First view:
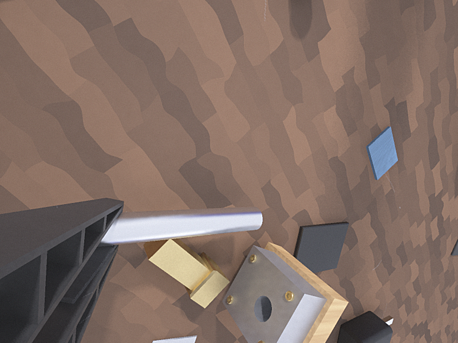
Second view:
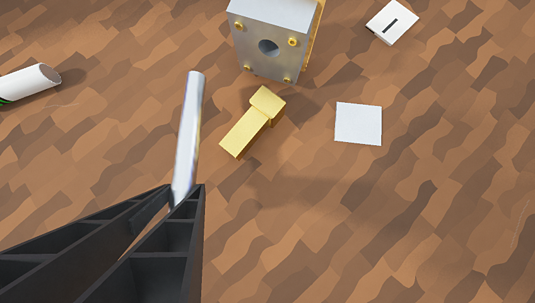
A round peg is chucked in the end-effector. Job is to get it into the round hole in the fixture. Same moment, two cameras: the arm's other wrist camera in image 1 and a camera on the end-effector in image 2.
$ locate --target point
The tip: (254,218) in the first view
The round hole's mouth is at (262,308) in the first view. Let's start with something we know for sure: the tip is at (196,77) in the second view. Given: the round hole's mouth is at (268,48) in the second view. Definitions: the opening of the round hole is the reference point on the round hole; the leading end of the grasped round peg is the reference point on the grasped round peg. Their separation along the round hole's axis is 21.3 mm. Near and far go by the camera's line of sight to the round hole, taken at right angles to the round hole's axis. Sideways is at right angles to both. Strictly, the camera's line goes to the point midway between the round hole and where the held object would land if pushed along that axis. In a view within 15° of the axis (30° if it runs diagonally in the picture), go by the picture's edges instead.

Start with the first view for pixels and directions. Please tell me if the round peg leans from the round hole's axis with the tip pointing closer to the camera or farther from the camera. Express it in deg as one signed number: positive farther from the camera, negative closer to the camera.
-1
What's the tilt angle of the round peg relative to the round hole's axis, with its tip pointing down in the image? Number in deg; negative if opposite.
-21
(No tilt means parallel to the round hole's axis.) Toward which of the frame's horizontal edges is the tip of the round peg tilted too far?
Toward the top edge
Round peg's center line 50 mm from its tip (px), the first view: (153,225)
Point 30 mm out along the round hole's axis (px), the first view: (215,300)
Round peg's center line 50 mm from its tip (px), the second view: (186,160)
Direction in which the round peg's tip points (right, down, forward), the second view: [-0.01, -0.96, 0.30]
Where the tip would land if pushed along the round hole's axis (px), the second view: (210,47)
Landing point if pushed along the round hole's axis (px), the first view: (283,230)
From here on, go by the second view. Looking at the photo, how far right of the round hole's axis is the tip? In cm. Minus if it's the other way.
-2.84
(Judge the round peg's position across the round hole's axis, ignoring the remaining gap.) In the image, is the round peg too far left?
Yes
